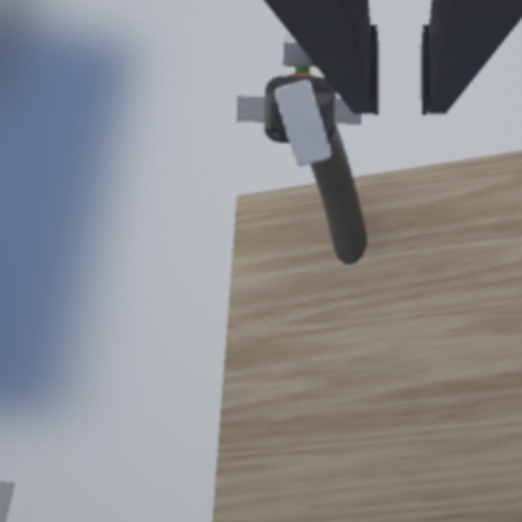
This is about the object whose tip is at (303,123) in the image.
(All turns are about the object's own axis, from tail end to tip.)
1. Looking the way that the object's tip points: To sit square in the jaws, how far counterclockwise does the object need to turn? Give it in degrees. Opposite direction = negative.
18

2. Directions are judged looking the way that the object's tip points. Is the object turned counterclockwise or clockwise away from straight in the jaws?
Clockwise

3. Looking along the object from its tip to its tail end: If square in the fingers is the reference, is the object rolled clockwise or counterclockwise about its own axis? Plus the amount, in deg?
18° counterclockwise

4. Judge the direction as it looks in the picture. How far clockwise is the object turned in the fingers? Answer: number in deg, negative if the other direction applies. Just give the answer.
-18

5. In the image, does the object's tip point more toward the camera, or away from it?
Toward
